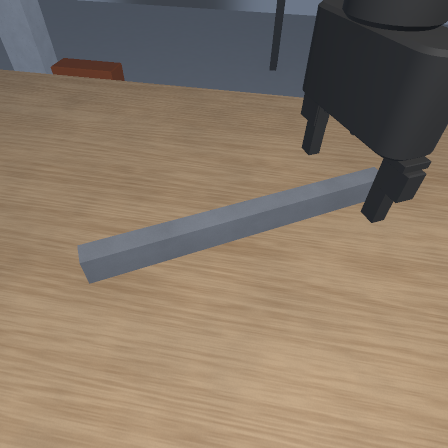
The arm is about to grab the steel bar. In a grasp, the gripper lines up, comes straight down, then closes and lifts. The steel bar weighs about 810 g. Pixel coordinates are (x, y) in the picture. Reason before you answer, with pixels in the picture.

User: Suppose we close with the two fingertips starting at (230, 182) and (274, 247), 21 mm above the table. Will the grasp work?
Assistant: Way in: clear.
The fingers overlap it by 3 mm from their tips.
Width at the pads: 16 mm
Once gripped, the pads press on it head-on.
Weight: about 810 g
Center of mass: (249, 218), 1 mm horizontally from the middle of where it's gripped
The pads can hold that.
Answer: Yes.
